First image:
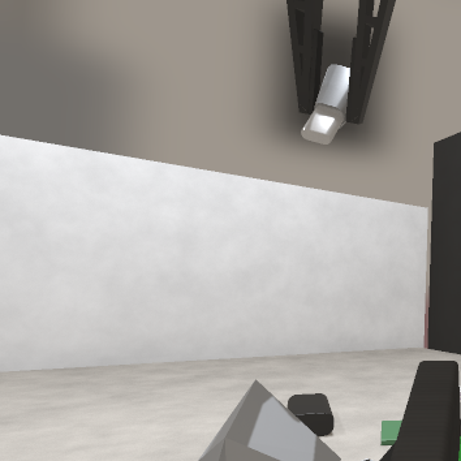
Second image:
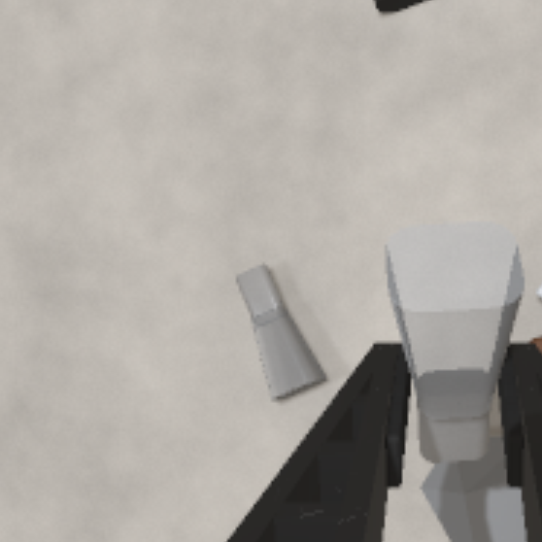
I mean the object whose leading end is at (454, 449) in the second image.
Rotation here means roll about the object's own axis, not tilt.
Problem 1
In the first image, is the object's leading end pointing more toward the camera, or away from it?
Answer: Toward
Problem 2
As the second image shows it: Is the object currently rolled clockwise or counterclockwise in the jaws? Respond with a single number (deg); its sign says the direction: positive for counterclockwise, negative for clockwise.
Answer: 5
